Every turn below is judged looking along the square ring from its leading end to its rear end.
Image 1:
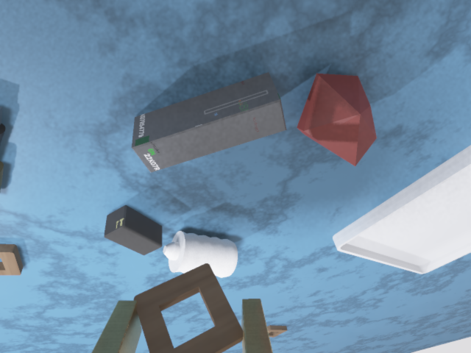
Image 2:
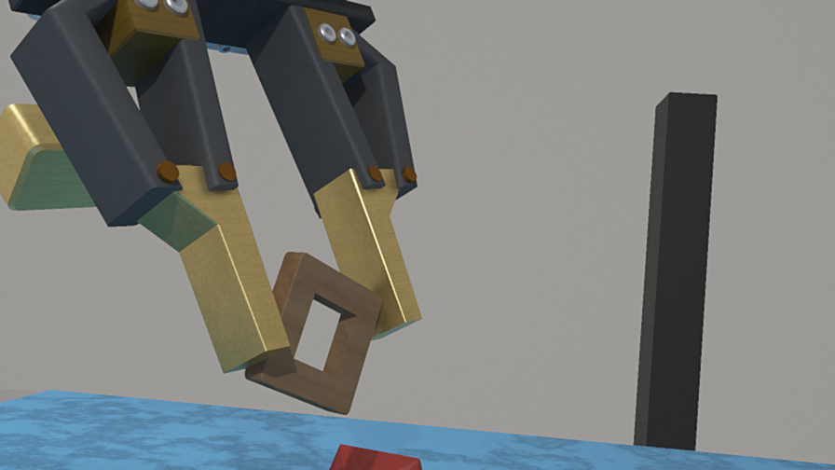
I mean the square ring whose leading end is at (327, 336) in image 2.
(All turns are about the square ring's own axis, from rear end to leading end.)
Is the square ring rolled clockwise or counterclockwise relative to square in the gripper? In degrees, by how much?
Clockwise, 27 degrees

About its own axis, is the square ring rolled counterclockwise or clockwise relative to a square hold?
Clockwise
